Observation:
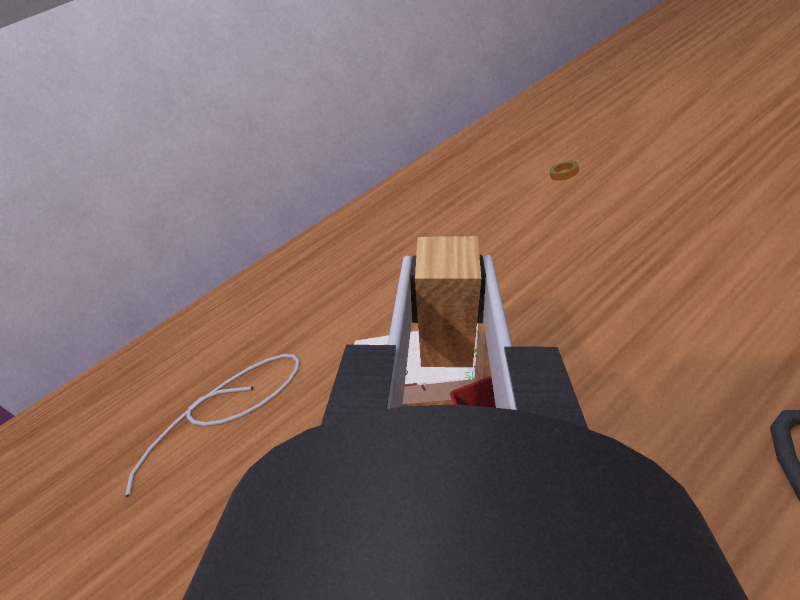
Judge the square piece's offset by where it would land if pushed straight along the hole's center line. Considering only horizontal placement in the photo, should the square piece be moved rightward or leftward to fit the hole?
It should be moved rightward.
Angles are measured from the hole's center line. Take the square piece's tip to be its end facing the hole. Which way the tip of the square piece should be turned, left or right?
It should be turned to the right.
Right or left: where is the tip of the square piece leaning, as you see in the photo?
left
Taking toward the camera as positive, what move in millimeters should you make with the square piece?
18 mm
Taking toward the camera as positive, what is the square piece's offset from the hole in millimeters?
-18 mm
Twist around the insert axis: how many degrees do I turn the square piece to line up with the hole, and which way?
15°, counterclockwise
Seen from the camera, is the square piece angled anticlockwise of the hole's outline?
No
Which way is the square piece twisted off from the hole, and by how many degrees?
Clockwise, 15°
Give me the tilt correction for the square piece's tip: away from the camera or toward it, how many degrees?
Toward the camera, 15°
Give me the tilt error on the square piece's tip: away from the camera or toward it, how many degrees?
Away from the camera, 15°
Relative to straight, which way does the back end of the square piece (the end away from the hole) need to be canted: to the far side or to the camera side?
Far side
